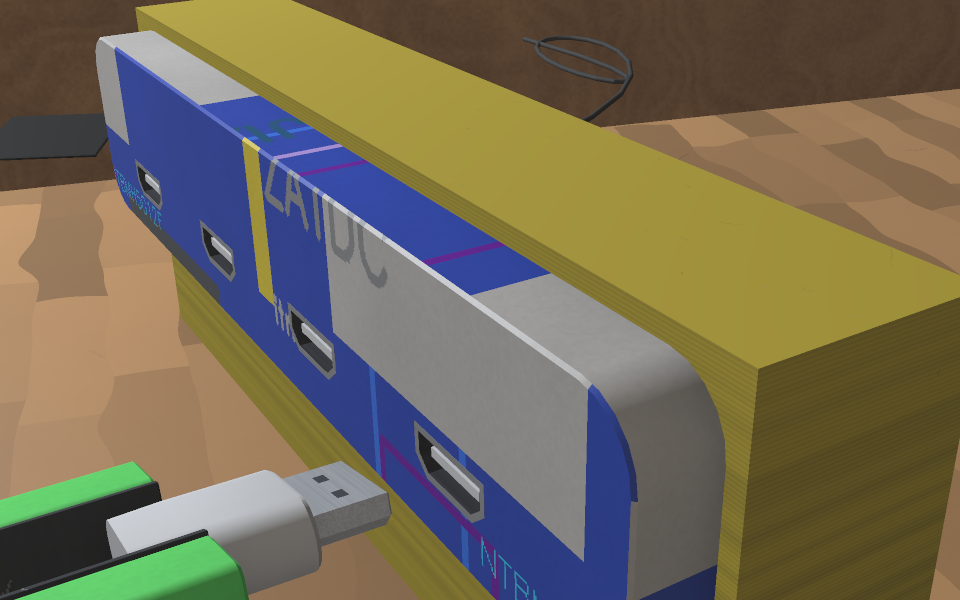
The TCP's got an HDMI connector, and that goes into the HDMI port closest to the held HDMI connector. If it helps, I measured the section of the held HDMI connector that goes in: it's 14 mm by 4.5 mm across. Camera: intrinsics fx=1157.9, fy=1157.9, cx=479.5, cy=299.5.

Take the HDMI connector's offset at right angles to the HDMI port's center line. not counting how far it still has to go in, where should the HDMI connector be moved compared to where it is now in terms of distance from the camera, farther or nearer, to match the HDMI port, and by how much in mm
nearer, 1.5 mm

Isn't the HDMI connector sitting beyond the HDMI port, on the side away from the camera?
Yes

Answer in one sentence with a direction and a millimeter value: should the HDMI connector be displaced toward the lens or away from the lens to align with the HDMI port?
It should be displaced 1.5 mm toward the lens.

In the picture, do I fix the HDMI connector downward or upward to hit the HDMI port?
Fix it downward in the picture.

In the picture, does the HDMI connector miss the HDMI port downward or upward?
It misses upward in the picture.

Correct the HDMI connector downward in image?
Yes

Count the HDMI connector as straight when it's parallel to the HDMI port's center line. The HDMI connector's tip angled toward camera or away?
toward

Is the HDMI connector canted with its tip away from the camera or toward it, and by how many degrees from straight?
Tip toward the camera, 2°

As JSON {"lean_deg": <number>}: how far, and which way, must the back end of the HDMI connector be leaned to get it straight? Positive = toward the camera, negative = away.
{"lean_deg": 2}
